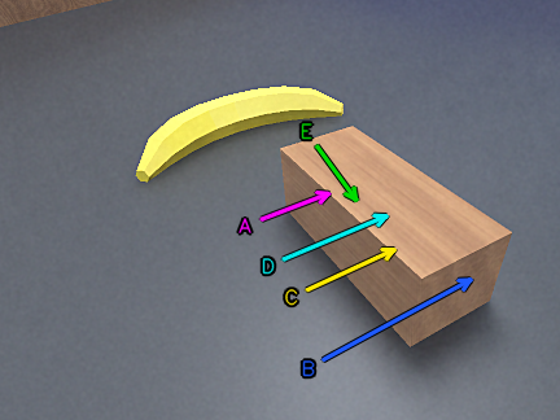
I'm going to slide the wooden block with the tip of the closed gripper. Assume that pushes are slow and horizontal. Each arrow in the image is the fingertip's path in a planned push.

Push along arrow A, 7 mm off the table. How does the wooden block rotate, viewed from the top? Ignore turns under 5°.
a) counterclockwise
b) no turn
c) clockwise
c

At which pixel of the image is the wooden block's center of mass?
(376, 218)

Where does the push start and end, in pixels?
From (262, 219) to (328, 193)
